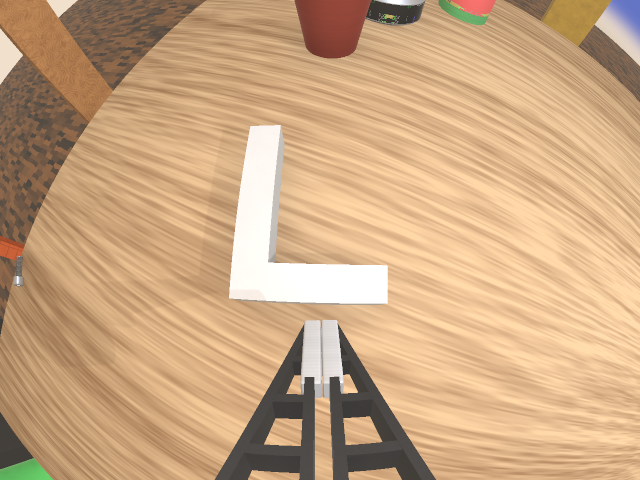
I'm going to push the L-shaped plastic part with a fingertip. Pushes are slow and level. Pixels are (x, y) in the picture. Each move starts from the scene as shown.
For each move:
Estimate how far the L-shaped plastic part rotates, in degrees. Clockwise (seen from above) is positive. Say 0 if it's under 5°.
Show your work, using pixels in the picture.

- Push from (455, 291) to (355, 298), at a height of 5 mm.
Center of mass: (282, 235)
Looking along the push, its line passes 38 mm left of the center of mass.
Pushing on the left turns it clockwise.
Answer: 10

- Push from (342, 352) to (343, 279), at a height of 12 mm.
Center of mass: (282, 235)
Looking along the push, its line passes 36 mm right of the center of mass.
Pushing on the right turns it counterclockwise.
Answer: -10

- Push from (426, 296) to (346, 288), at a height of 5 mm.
Center of mass: (282, 235)
Looking along the push, its line passes 25 mm left of the center of mass.
Pushing on the left turns it clockwise.
Answer: 10
